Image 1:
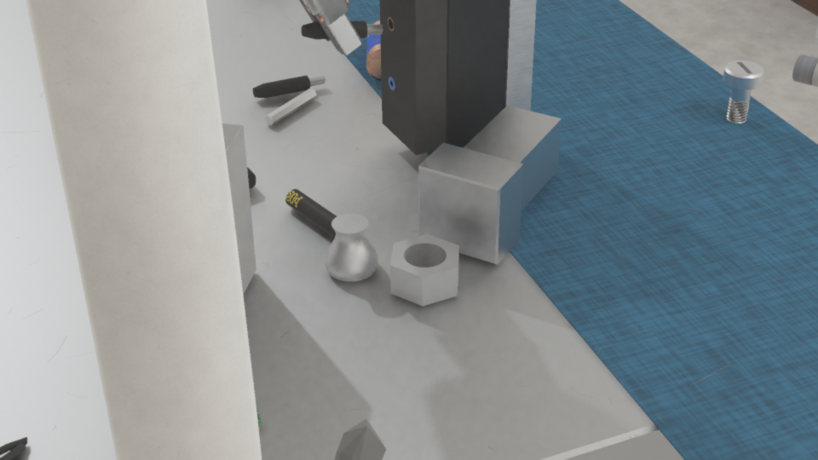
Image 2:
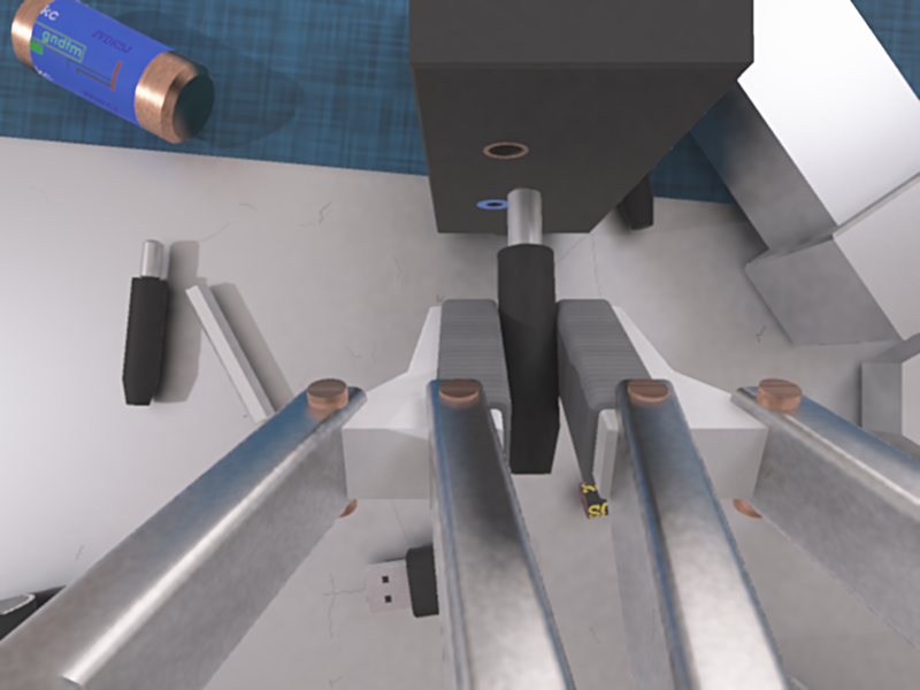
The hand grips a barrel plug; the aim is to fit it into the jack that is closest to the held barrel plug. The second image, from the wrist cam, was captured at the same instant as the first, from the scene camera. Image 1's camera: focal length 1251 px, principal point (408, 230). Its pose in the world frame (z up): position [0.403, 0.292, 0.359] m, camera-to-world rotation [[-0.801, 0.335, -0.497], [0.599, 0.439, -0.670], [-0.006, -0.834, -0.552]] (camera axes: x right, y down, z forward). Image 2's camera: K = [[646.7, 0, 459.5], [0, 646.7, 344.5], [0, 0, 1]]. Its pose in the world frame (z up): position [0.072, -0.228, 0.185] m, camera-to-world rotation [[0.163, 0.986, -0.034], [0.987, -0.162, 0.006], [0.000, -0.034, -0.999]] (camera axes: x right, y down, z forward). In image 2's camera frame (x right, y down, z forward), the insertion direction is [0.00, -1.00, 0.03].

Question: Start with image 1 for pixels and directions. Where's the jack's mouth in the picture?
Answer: (390, 24)

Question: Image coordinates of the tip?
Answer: (381, 29)

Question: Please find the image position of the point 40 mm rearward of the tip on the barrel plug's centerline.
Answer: (314, 30)

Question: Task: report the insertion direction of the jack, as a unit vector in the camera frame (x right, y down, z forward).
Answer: [0.89, -0.26, 0.38]

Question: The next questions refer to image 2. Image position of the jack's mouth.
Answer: (505, 150)

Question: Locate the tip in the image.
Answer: (523, 191)

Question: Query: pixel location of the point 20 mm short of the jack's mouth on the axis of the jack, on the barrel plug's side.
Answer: (506, 270)

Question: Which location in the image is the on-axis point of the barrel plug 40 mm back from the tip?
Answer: (530, 433)

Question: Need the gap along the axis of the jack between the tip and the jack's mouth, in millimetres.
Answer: 7 mm

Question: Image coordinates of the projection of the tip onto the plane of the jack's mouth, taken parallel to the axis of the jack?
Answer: (523, 150)

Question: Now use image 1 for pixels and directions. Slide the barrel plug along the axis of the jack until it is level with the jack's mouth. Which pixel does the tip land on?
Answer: (393, 26)

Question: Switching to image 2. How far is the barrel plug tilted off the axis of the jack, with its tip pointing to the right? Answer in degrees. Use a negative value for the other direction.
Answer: -1

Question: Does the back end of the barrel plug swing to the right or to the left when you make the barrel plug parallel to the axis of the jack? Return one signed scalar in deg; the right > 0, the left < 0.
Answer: -1

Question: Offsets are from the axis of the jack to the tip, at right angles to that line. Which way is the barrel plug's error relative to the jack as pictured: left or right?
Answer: Right

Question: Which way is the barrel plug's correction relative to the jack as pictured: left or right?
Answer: Left

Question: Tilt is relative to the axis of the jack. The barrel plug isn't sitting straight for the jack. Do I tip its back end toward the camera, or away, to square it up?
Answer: Away

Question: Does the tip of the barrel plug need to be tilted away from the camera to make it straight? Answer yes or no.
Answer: no

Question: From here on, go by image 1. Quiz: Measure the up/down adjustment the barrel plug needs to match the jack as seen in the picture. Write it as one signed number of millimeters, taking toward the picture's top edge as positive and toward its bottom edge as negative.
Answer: +2 mm

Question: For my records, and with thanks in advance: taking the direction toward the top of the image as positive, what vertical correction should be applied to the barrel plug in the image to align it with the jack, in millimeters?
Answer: +2 mm
